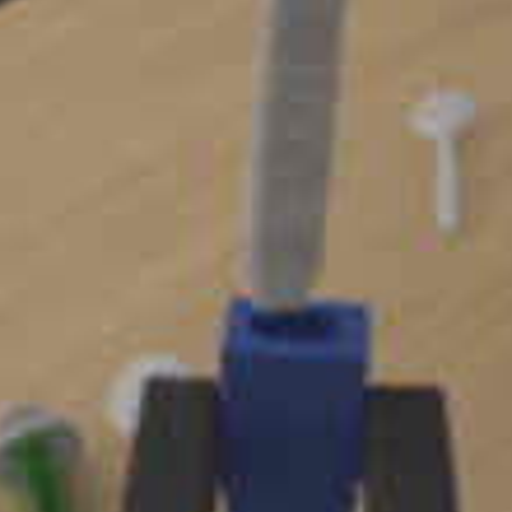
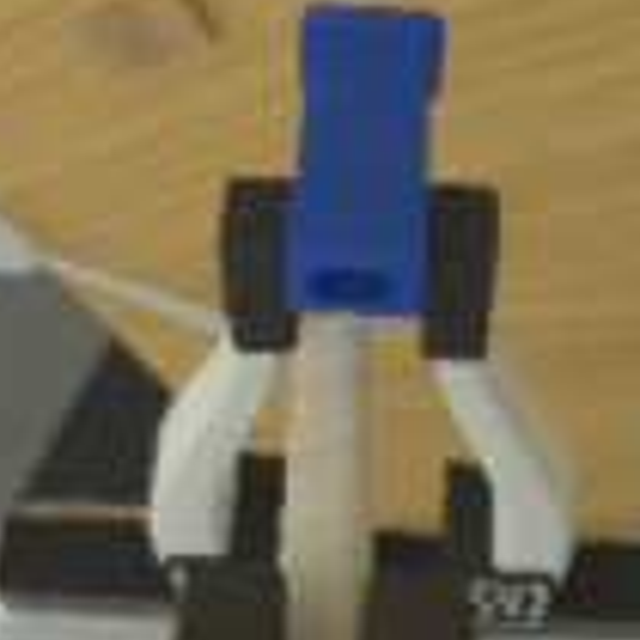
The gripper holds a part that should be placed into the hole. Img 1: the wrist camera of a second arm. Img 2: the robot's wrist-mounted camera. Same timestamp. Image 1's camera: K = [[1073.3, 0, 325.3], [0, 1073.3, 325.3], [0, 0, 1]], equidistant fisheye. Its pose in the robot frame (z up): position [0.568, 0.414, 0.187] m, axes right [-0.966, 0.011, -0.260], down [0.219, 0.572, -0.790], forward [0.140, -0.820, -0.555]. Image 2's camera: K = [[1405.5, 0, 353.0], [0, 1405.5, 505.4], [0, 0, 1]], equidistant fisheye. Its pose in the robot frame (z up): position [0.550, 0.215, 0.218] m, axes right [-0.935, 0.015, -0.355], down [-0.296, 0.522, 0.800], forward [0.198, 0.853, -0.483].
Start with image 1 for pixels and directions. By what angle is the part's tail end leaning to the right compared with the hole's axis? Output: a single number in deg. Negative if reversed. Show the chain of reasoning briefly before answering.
Leading end at [278, 307]
20 mm back along its center line: [296, 96]
If it were straight, that would be at [283, 113]
The difference has a component of 11.2 px to the right
At about 11.31 px/mm, that's 11.2 / 11.31 = 1.0 mm
Its tail end leans asin(1.0 / 20) = 3° that way, so its leading end points to the left
Answer: 3

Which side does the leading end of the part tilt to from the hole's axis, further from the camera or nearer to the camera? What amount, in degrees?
20 deg nearer

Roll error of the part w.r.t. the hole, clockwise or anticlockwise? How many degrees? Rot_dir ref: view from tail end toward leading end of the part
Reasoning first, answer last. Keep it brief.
Across its leading end, its midline runs from [255, 308] to [301, 306]
Matched to the hole, that would run from [253, 305] to [304, 309]
So it's rolled about 29° anticlockwise
Answer: 29 deg anticlockwise

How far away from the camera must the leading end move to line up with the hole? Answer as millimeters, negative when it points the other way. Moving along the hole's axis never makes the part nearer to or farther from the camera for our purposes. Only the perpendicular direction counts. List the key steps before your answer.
Image 1: leading end at [278, 307], hole at [297, 325]
Image 2: leading end at [335, 325], hole at [354, 287]
Let g be the gap along the axis, d the offset away from image 1's camera, and s the offset to the right in image 1
s ≈ -1.8 mm
In image 1 it looks 1.6 mm out along the axis: 0.82 g + 0.57 d + 0.01 s = 1.6
In image 2 it looks 4.2 mm out along the axis: 0.76 g - 0.65 d - 0.04 s = 4.2
Solving: g = 3.5 mm, d = -2.2 mm
Answer: 2.2

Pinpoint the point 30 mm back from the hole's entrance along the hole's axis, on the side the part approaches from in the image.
[308, 33]

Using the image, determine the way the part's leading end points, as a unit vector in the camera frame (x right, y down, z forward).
[-0.09, 0.96, 0.26]

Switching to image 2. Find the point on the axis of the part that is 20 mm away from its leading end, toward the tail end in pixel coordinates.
[331, 437]

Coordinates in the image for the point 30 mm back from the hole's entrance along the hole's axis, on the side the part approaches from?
[336, 534]

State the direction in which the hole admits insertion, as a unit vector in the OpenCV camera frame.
[0.06, -0.85, 0.52]

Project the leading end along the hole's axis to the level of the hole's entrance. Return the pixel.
[337, 299]

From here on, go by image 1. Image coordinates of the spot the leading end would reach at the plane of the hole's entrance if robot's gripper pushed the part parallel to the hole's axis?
[277, 337]

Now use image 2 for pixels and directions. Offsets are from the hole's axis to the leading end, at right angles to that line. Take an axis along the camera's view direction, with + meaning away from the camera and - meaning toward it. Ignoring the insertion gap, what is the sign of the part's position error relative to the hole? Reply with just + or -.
+

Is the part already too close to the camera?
No
